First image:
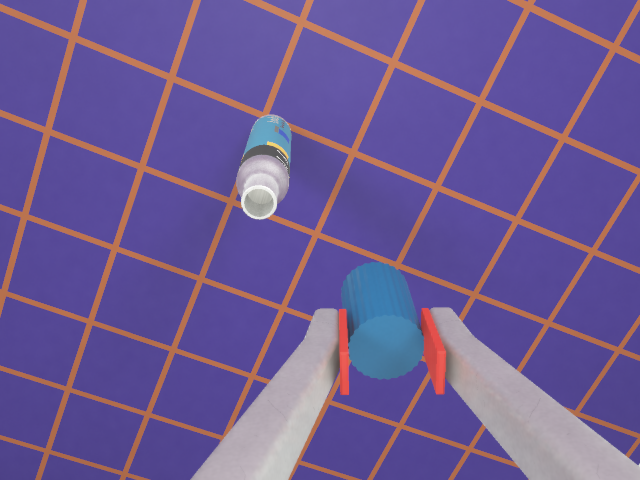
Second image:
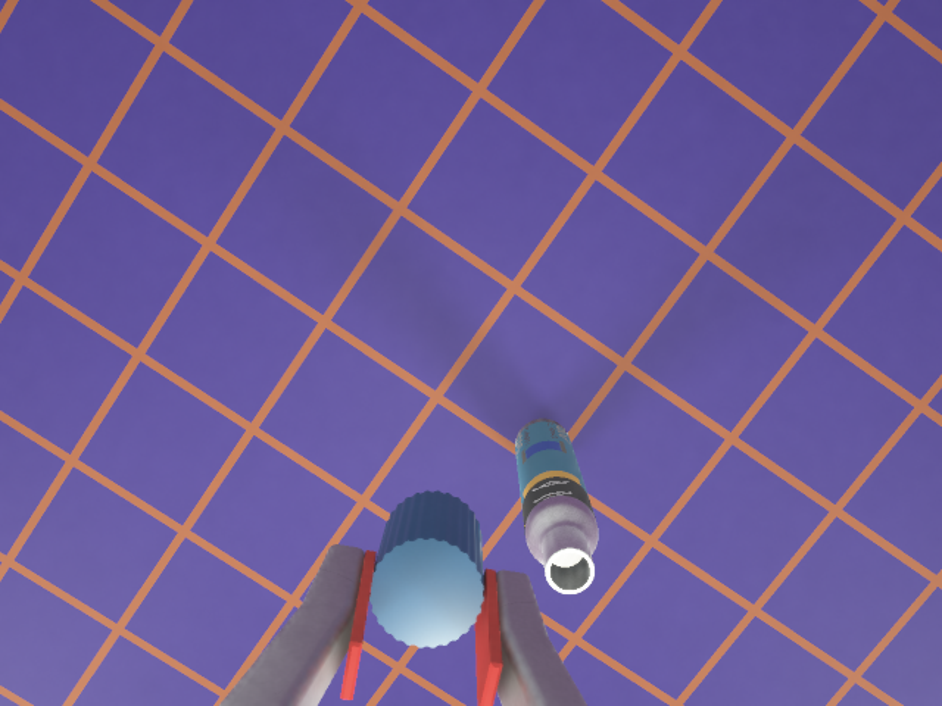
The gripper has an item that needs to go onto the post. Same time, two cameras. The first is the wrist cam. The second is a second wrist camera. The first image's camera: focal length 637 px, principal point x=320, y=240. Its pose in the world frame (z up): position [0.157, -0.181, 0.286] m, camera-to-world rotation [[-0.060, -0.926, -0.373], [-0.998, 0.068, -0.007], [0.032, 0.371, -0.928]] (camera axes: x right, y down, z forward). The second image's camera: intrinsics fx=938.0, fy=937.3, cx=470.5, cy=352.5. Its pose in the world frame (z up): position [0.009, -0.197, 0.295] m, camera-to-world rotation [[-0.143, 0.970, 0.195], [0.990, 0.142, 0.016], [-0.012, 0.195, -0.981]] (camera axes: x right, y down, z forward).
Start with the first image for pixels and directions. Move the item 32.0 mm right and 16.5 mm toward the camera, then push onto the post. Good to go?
No. That move goes the wrong way. Swing the item's back end 3 deg toward the camera, pivoting on its leading end. Shift the item 32.0 mm left and 16.5 mm toward the camera. Then guide it straight on.
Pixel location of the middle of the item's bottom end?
x=374, y=291
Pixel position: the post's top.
x=259, y=202
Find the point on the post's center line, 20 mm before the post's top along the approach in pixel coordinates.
x=254, y=225
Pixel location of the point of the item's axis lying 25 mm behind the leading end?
x=385, y=344
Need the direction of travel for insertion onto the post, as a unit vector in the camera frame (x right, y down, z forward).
[-0.03, -0.37, 0.93]
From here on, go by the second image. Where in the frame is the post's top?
x=570, y=571
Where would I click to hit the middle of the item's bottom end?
x=432, y=538
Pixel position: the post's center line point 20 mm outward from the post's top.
x=579, y=613
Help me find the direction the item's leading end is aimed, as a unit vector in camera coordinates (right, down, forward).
[0.00, -0.14, 0.99]
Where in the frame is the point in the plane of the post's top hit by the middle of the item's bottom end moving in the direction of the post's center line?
x=440, y=480
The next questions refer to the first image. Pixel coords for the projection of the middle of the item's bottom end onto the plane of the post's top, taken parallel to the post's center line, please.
x=363, y=246
